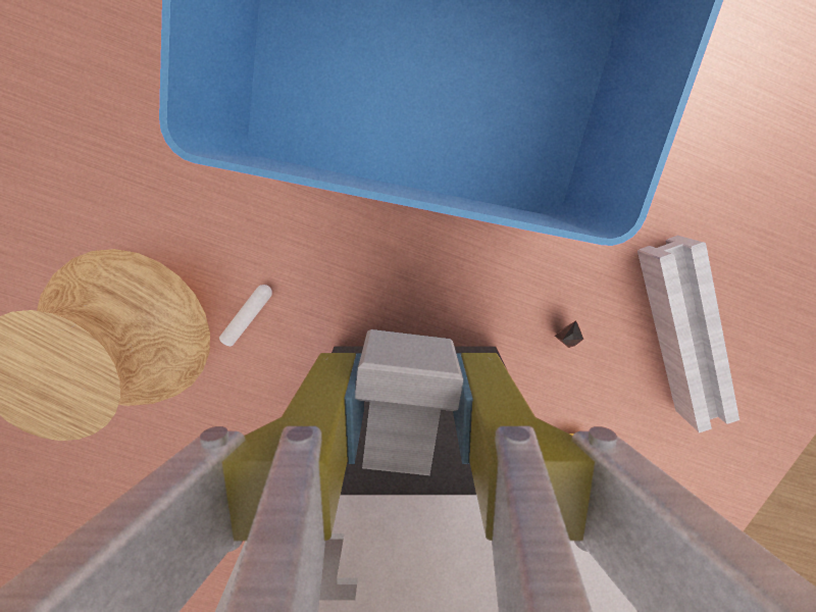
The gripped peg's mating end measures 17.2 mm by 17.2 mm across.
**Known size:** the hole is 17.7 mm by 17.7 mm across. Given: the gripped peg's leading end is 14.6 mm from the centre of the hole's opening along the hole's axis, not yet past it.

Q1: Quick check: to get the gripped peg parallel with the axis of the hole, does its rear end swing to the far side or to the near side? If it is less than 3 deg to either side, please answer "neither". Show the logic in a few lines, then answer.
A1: Tip at (396, 451)
20 mm back along its center line: (406, 384)
If it were straight, that would be at (396, 385)
The difference has a component of 0.4 px to the far side
At about 1.92 px/mm, that's 0.4 / 1.92 = 0.2 mm
Its rear end leans asin(0.2 / 20) = 1° that way, so its tip points to the near side
Answer: neither

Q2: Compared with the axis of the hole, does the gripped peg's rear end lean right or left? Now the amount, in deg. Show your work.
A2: Tip at (396, 451)
20 mm back along its center line: (406, 384)
If it were straight, that would be at (396, 385)
The difference has a component of 9.9 px right
At about 3.85 px/mm, that's 9.9 / 3.85 = 2.6 mm
Its rear end leans asin(2.6 / 20) = 7° that way, so its tip points left
Answer: 7 deg right

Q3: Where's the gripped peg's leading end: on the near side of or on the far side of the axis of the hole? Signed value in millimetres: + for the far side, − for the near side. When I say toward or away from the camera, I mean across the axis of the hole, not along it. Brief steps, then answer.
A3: Tip at (396, 451), hole at (321, 564)
Gap along the axis ≈ 14.6 mm
Pushed straight in, it lands at (397, 495)
Its miss has a component of 60.1 px to the far side
Scale that way ≈ 3.07 px/mm
Offset = 60.1 / 3.07 = 19.6 mm
Answer: +19.6

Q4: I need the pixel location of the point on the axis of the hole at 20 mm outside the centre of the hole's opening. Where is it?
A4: (316, 493)

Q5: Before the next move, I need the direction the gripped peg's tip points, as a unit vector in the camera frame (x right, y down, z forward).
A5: [-0.13, 0.95, 0.27]
